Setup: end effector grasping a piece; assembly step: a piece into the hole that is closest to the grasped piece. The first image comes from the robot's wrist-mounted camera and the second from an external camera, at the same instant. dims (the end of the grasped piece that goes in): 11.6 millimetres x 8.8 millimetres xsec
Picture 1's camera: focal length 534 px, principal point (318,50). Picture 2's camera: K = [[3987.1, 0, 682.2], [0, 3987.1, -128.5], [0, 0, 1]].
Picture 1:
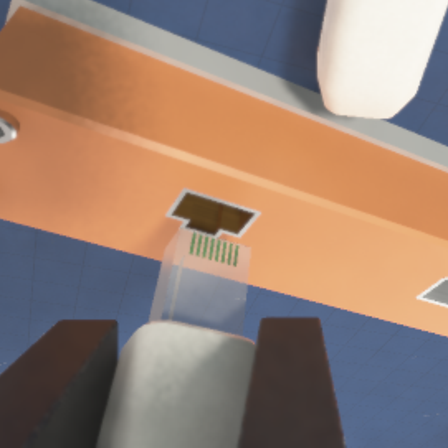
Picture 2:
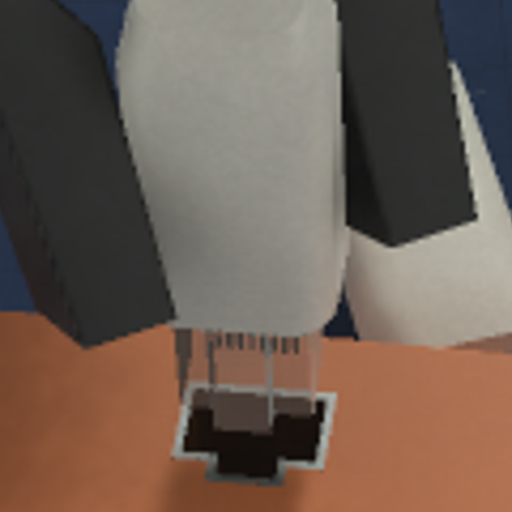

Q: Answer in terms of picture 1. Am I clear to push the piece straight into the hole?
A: Yes. It's lined up and straight, so slide it straight in.
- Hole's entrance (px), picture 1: (213,213)
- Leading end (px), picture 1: (208,246)
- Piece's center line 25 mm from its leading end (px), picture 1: (177,436)
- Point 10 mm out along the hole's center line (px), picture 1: (204,271)
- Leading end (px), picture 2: (252,383)
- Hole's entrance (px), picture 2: (254,425)
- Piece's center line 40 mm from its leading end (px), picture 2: (230,77)
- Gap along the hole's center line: 6.0 mm
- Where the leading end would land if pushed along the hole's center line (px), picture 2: (254,424)
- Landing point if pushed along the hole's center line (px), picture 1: (213,213)
